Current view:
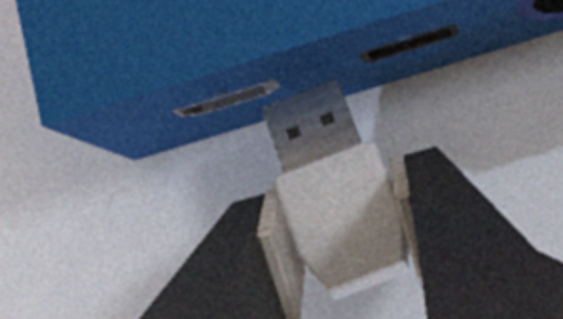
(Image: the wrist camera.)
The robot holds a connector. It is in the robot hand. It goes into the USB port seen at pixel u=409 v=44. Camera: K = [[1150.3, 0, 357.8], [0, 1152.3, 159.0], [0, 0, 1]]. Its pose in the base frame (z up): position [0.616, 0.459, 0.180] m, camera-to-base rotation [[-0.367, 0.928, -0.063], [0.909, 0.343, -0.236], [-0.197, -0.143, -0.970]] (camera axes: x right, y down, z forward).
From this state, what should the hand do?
Swing the connector's back end 6° left and 10° away from the camera, pivoting on its tip. Turn it 5° counterclockwise, as seen from its back end. Shift the connector 17.4 mm right and 4.8 mm toward the camera. Then slide it straight in.
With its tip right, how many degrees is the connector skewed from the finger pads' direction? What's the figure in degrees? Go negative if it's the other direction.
-7
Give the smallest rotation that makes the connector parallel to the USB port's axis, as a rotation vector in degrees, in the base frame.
[-6, 8, -7]
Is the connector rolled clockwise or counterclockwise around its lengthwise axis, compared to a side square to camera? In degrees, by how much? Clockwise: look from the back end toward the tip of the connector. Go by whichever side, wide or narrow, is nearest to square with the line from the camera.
4° counterclockwise
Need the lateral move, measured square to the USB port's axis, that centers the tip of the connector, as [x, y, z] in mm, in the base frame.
[-10.7, 14.3, 2.4]
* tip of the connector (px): (301, 98)
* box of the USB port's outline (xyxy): [366, 27, 452, 60]
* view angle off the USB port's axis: 74°
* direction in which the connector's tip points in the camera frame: [-0.33, -0.87, 0.37]
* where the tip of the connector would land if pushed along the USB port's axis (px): (297, 83)
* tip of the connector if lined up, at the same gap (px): (414, 59)
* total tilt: 12°
